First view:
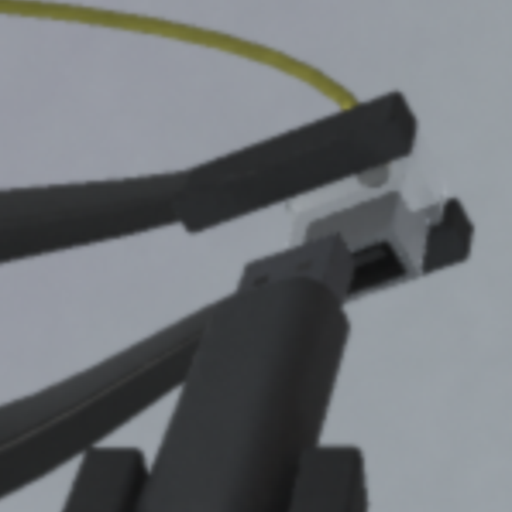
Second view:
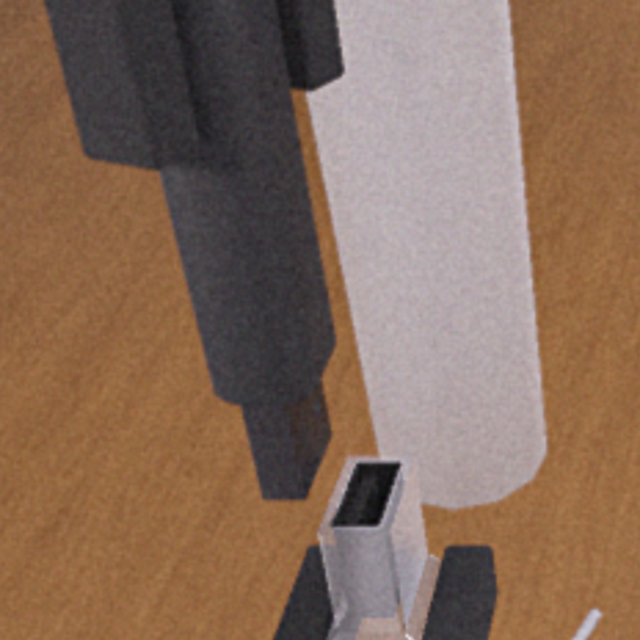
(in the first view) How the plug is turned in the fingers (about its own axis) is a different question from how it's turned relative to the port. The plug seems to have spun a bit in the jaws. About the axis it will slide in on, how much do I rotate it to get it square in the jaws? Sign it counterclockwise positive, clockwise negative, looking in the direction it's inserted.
-21°

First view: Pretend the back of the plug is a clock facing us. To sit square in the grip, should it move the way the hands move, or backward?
It should move the way the hands move, 21°.

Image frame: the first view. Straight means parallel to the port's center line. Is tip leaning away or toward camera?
toward

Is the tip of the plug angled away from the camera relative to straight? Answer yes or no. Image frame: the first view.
no

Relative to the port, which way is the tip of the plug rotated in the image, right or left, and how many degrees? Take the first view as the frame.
Right, 2 degrees

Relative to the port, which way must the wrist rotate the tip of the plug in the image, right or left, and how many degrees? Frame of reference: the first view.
Left, 2 degrees

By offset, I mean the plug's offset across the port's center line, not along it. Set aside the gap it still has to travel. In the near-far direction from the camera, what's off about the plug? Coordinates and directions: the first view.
It's too near the camera.

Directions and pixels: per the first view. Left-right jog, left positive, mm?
-5.7 mm

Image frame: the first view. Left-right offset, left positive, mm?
5.7 mm
